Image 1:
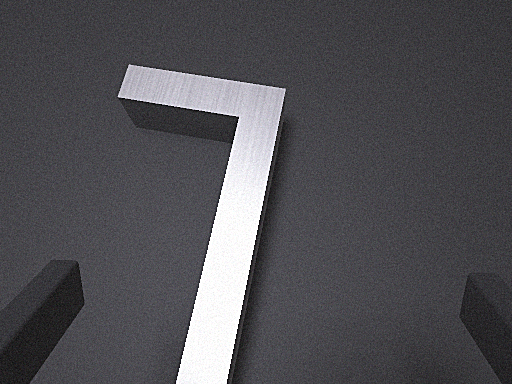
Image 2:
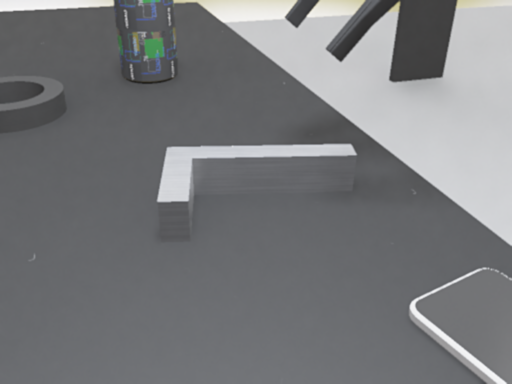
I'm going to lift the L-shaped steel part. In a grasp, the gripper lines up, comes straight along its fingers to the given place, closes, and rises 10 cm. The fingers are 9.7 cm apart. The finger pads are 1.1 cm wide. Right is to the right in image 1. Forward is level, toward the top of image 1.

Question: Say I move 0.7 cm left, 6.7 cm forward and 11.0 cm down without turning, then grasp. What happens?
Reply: It's held firmly, and lifts cleanly.

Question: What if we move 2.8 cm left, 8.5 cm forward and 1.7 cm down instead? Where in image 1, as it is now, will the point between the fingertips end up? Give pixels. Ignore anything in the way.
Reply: (190, 53)

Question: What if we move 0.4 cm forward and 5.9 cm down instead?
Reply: (269, 296)
